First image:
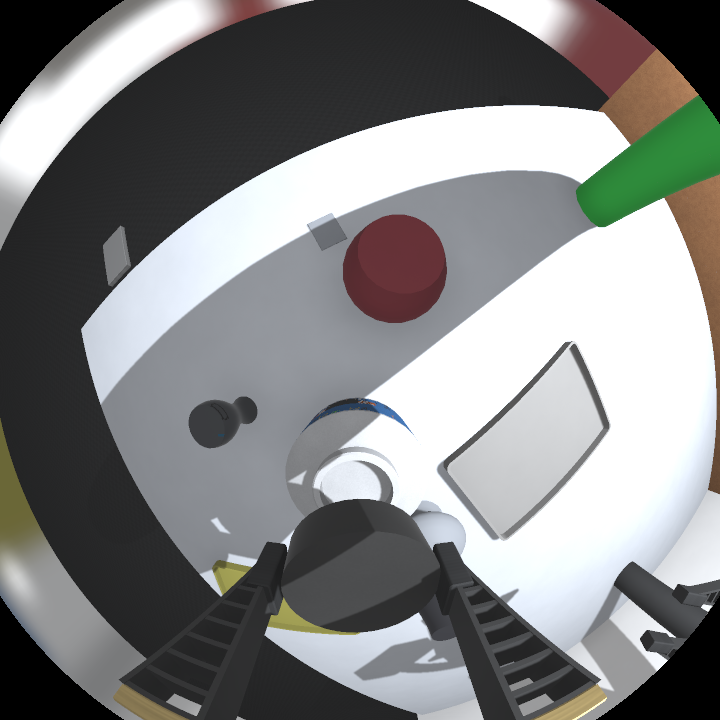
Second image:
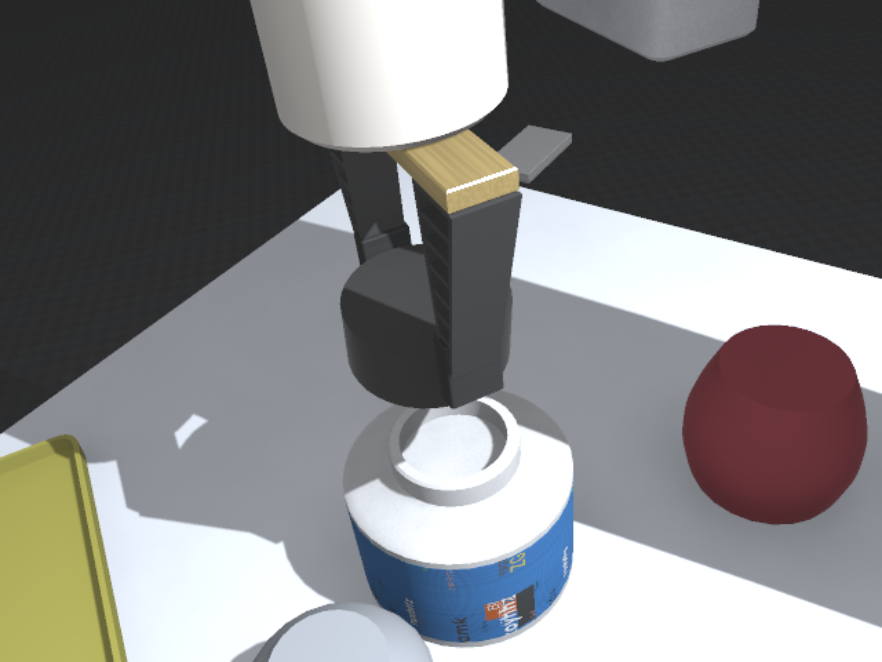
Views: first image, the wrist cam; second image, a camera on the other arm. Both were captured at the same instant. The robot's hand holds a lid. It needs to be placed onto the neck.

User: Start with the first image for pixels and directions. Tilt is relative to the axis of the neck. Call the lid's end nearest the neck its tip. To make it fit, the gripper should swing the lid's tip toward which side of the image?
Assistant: Right
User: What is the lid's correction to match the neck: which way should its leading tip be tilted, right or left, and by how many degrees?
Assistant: Right, 5 degrees
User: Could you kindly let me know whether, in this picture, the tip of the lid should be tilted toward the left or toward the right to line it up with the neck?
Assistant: The tip should be tilted toward the right.
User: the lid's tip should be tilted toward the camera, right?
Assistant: yes
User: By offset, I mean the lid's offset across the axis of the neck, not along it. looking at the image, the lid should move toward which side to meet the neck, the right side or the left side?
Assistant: the left side
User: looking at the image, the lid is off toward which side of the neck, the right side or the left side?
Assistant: the right side
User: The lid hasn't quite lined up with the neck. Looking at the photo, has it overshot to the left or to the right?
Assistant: It has overshot to the right.
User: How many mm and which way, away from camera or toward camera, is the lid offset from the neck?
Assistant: 4.6 mm away from the camera.
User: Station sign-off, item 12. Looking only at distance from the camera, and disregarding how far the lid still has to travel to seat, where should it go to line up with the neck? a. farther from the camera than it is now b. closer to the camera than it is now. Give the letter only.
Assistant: b
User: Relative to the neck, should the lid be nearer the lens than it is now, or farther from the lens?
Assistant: Nearer
